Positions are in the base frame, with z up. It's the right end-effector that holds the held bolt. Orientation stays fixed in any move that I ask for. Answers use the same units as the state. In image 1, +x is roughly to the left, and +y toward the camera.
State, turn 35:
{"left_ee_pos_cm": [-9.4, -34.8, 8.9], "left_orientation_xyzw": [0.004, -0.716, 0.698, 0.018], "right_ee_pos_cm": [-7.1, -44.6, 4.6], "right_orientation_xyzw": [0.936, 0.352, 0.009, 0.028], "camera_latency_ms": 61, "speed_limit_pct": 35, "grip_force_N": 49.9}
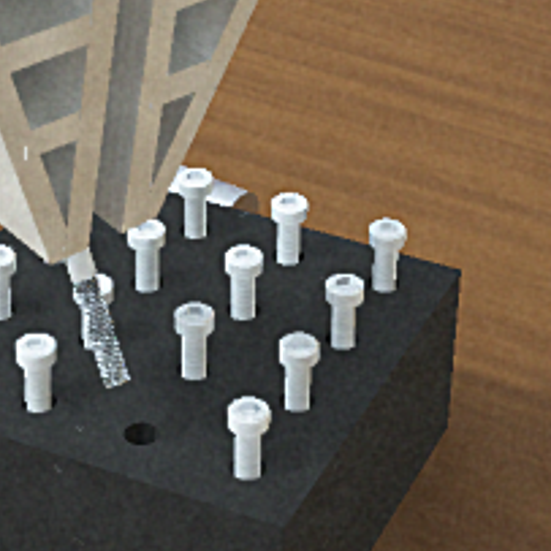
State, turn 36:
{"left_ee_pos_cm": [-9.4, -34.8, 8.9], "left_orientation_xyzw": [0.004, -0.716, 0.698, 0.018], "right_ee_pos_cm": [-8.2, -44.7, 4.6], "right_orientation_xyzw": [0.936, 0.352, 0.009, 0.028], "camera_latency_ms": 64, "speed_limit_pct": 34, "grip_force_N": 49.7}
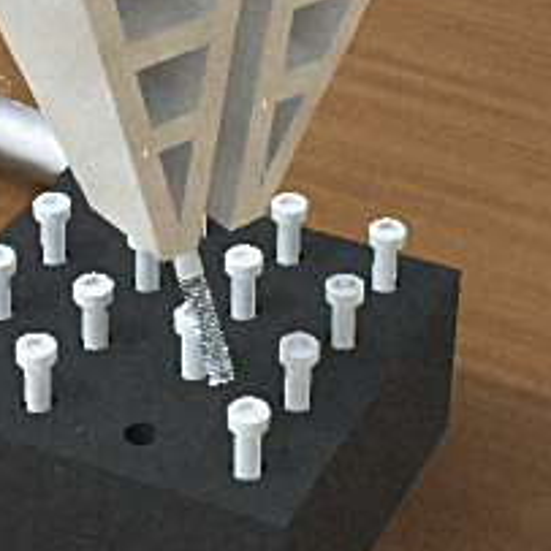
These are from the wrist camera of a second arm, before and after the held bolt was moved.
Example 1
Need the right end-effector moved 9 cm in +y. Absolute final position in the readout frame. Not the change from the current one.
[-8.2, -35.7, 4.6]
